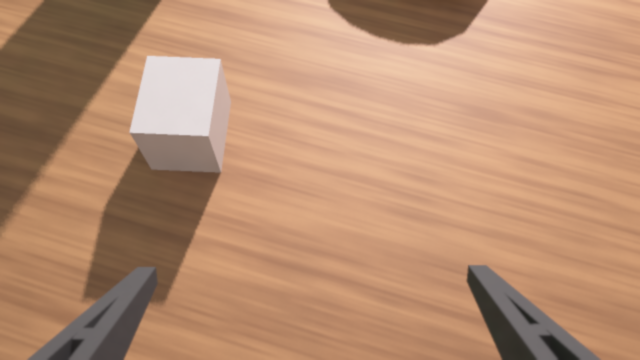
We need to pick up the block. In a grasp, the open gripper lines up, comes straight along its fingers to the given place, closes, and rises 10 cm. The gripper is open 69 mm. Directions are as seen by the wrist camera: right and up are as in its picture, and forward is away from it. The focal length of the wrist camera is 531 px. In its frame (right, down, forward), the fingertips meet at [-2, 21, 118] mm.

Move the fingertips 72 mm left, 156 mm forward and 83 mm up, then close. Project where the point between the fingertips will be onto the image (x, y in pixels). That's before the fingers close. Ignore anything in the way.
[176, 59]

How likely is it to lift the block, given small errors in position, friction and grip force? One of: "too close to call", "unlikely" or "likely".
unlikely

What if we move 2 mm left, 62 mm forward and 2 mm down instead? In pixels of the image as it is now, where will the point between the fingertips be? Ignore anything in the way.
[309, 247]

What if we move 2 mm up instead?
[312, 264]

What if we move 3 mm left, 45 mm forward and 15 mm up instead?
[303, 199]
